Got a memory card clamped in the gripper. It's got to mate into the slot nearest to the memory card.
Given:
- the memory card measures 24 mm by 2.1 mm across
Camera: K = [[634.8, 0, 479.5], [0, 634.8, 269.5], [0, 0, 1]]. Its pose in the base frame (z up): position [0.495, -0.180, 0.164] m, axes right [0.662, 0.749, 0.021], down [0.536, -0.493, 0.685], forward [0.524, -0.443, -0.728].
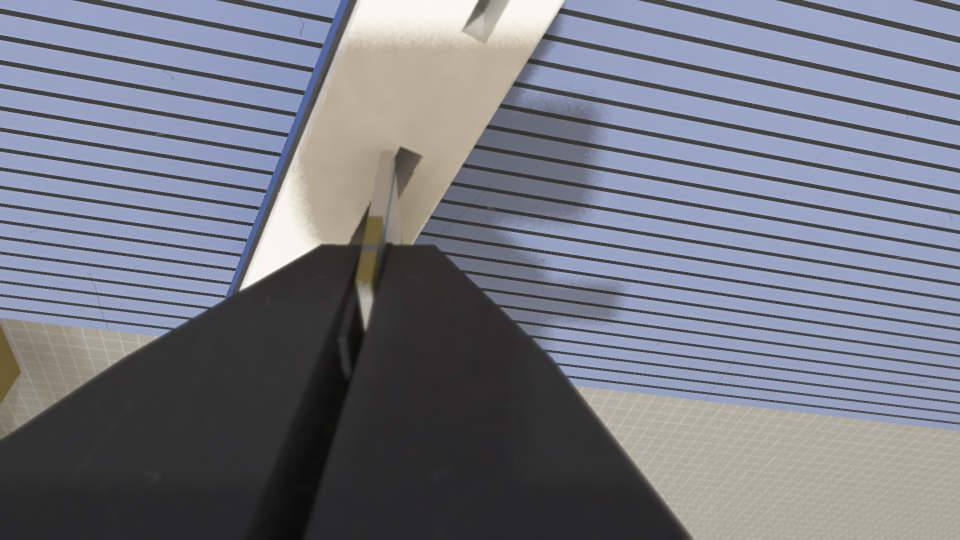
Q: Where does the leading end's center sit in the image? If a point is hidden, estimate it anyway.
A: (393, 206)
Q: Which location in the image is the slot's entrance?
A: (381, 205)
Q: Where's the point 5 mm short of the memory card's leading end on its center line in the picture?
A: (390, 224)
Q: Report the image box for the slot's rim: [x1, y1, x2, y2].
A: [345, 147, 421, 256]
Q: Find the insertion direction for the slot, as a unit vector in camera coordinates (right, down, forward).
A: [-0.02, -0.69, 0.73]
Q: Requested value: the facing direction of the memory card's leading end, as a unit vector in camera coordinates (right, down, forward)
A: [-0.01, -0.68, 0.73]
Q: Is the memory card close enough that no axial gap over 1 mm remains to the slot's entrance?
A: yes
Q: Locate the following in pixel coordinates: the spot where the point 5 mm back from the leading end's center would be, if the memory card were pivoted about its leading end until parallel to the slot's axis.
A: (391, 224)
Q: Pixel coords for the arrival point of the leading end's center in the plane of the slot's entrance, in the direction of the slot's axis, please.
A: (393, 206)
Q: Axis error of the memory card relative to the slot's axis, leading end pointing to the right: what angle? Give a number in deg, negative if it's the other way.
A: 1
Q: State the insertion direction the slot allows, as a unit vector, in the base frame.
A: [0.00, 0.00, -1.00]
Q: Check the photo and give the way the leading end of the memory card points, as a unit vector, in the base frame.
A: [0.01, 0.00, -1.00]
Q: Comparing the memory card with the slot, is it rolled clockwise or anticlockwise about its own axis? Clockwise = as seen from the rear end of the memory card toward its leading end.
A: anticlockwise
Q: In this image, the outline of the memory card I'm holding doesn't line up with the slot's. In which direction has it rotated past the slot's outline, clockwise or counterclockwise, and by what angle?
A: Counterclockwise, 28°.
